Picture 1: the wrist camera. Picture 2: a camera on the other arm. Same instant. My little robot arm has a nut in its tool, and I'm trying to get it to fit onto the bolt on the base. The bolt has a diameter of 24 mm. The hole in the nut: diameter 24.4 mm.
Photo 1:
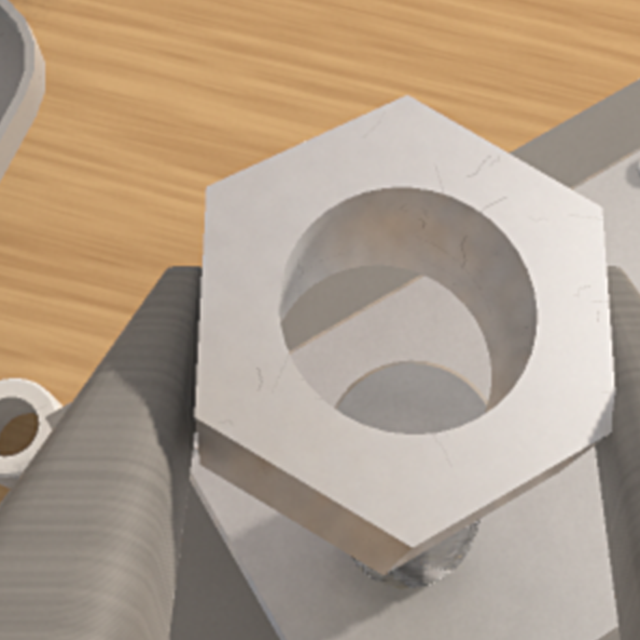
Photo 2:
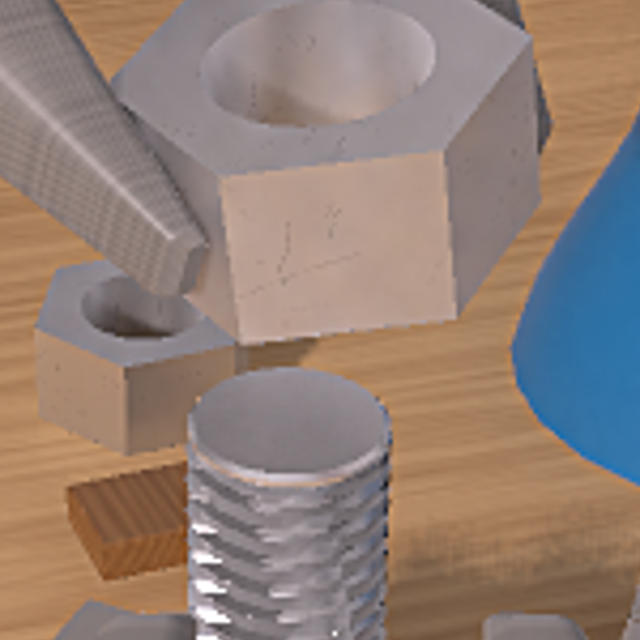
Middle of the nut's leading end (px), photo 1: (382,369)
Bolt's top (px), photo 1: (413,444)
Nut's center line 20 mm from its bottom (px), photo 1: (409,308)
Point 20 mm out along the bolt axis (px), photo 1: (416,403)
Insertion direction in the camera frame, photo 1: [0.00, 0.33, 0.94]
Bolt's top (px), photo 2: (289,419)
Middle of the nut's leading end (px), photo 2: (335,229)
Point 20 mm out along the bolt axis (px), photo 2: (292,264)
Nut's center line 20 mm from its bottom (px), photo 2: (317,65)
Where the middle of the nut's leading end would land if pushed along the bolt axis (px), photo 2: (330,420)
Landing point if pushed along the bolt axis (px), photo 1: (383,424)
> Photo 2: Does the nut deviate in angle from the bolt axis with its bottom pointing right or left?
Right
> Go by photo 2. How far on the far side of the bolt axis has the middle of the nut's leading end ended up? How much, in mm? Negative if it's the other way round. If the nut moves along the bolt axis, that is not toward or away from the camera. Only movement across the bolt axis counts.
-0.1
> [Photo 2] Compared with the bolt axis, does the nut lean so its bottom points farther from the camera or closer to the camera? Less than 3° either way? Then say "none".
Farther
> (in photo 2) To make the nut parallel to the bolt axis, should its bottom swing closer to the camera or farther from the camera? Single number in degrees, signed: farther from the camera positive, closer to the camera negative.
-4
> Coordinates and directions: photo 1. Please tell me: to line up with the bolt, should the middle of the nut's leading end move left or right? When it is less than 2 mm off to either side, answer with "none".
Right
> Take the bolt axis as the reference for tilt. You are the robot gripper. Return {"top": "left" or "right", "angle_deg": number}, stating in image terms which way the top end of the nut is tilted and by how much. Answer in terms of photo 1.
{"top": "right", "angle_deg": 8}
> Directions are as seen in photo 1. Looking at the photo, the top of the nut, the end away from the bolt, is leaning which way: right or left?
right
